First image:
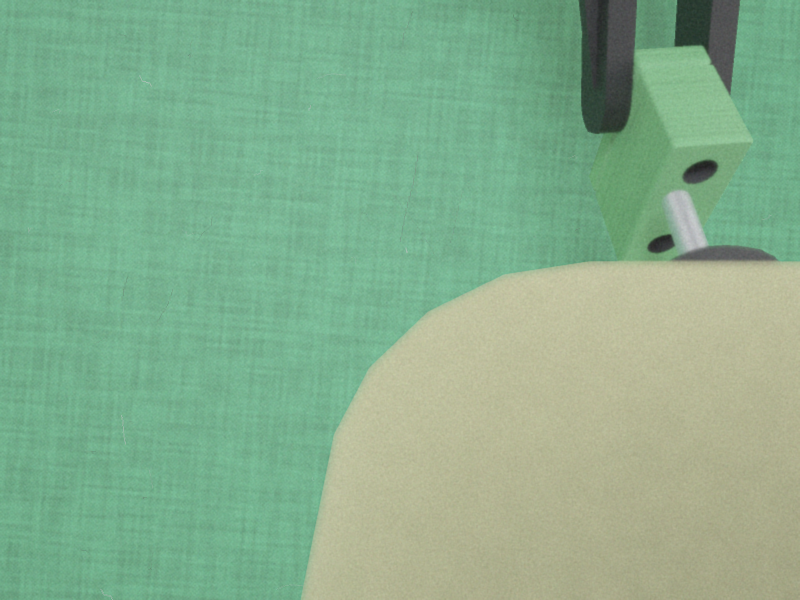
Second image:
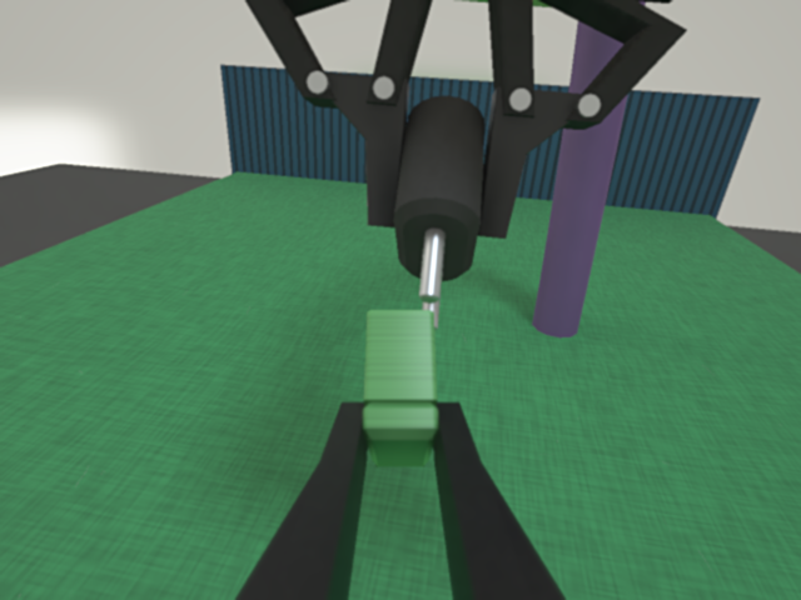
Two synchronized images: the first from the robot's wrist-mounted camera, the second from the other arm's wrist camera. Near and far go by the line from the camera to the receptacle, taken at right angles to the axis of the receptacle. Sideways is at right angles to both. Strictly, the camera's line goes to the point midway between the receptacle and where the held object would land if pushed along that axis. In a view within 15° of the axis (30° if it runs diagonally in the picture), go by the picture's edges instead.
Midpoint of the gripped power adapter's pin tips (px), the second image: [428, 316]
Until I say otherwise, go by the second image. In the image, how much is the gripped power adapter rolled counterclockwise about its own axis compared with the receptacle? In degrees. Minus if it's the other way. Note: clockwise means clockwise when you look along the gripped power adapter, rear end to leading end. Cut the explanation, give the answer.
-2.7
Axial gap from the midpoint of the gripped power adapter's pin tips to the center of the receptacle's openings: 6.2 mm
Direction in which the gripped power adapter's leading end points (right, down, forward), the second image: [-0.11, 0.92, -0.39]
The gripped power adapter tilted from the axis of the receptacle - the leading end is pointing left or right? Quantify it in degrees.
Left, 6.5°
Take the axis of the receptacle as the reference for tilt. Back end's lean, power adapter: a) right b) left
a
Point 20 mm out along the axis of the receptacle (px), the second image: [400, 267]
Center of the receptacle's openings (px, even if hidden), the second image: [400, 341]
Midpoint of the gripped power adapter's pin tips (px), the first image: [655, 240]
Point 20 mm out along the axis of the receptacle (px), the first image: [721, 306]
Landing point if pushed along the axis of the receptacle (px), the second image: [429, 341]
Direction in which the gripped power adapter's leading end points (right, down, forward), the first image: [0.00, -0.78, 0.63]
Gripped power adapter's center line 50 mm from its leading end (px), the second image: [444, 146]
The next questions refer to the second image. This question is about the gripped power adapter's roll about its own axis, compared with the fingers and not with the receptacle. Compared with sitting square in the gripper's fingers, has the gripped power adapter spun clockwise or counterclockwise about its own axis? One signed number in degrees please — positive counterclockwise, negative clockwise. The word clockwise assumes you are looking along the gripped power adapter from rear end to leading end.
-3.3
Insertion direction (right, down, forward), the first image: [-0.11, -0.83, 0.55]
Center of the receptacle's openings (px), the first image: [680, 210]
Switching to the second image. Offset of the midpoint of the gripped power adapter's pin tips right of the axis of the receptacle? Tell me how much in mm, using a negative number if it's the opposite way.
6.6
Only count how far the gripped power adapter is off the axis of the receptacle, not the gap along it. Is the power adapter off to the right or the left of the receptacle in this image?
The right
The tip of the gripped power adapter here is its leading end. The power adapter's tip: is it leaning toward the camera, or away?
away
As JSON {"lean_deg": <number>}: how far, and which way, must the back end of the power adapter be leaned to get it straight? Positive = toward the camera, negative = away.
{"lean_deg": -5.5}
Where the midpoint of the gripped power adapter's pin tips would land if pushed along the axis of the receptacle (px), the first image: [644, 211]
